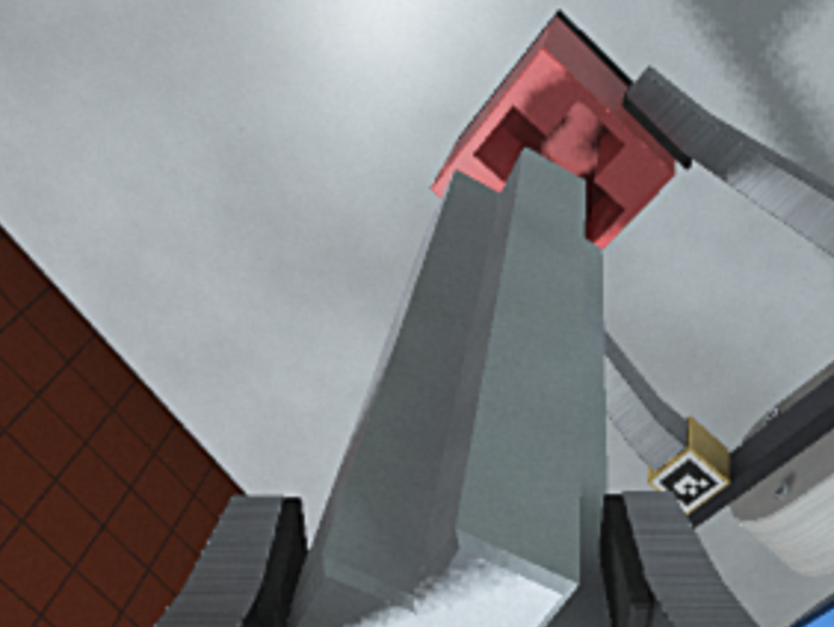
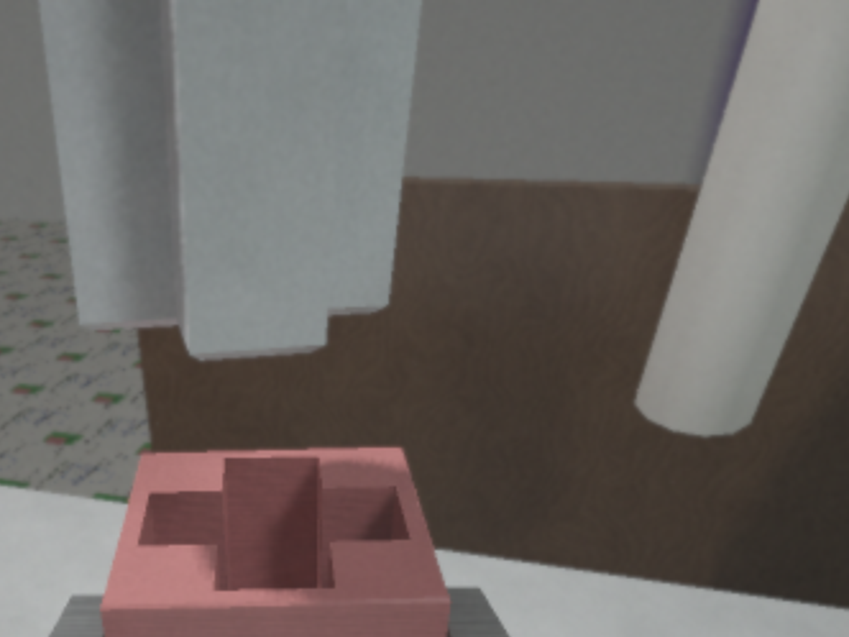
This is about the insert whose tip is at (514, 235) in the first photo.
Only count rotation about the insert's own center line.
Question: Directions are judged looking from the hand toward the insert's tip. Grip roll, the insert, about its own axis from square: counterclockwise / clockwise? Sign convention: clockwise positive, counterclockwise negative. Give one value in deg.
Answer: 26
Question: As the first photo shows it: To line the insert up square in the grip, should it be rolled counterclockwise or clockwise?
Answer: Counterclockwise
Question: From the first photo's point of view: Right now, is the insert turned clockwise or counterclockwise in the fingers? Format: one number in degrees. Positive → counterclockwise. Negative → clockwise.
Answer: -26
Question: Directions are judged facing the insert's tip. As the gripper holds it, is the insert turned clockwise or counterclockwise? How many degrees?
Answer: Counterclockwise, 26 deg
